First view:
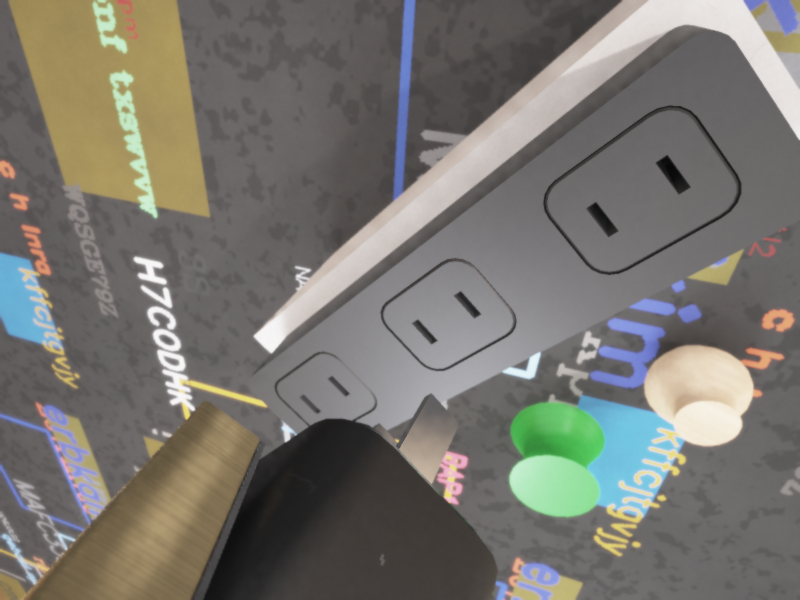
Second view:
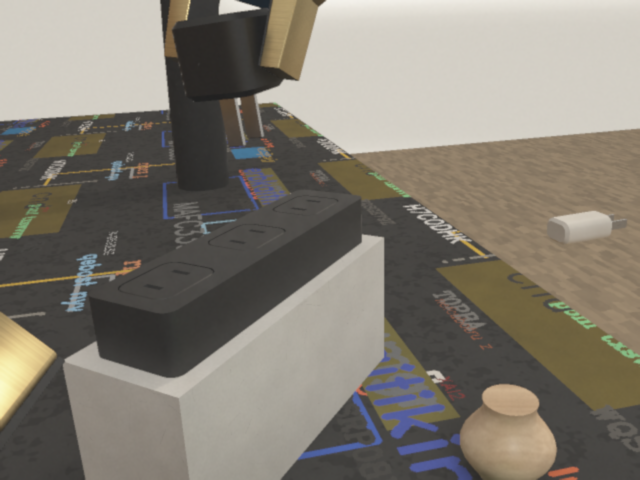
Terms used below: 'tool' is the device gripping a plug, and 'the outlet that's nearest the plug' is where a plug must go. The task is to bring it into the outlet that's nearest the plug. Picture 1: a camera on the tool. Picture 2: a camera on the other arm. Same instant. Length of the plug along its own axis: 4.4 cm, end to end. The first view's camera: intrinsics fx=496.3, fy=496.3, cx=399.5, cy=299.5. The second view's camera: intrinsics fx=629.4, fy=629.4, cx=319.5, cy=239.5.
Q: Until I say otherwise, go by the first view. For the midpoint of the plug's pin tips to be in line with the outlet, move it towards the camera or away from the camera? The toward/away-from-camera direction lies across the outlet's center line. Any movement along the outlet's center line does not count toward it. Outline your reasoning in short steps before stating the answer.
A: The first view: tip at (415, 423), outlet at (445, 318)
The second view: tip at (246, 142), outlet at (247, 236)
Let g be the gap along the axis, d the offset away from the first view's camera, and s the offset to the right in the first view
s ≈ 2.1 mm
In the first view it looks 16.9 mm out along the axis: 0.57 g + 0.82 d - 0.01 s = 16.9
In the second view it looks 33.8 mm out along the axis: 0.95 g - 0.32 d - 0.03 s = 33.8
Solving: g = 34.5 mm, d = -3.4 mm
=> Away
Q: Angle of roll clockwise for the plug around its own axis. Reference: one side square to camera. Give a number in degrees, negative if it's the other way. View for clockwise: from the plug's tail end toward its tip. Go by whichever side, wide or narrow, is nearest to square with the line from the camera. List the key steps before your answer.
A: Across its tip, its midline runs from (401, 409) to (428, 437)
Square to the camera, that would run from (398, 412) to (432, 434)
So it's rolled about 23° clockwise
=> 23
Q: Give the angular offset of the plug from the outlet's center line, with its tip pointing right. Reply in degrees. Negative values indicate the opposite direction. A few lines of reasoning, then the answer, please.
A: Tip at (415, 423)
20 mm back along its center line: (355, 528)
If it were straight, that would be at (371, 536)
The difference has a component of 17.6 px left
At about 8.11 px/mm, that's 17.6 / 8.11 = 2.2 mm
Its tail end leans asin(2.2 / 20) = 6° that way, so its tip points right
=> 6
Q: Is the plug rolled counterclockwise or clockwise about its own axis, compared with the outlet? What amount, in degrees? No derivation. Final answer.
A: Counterclockwise, 3 deg
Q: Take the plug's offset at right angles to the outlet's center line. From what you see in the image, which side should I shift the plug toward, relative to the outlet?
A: The left
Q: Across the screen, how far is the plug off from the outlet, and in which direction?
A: 2.1 mm to the right
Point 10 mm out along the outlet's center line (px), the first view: (434, 345)
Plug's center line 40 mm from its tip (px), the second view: (224, 25)
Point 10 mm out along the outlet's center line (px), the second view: (245, 210)
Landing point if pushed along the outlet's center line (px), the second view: (253, 233)
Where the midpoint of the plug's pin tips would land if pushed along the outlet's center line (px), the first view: (459, 310)
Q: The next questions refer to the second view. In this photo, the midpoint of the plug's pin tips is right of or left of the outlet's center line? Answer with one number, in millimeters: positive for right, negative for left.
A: 2.4
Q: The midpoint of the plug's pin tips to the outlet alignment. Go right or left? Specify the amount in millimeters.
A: Left, 2.4 mm
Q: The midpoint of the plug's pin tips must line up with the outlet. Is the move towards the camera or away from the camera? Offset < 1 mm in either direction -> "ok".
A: Towards
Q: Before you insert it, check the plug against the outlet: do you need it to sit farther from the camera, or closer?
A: Closer
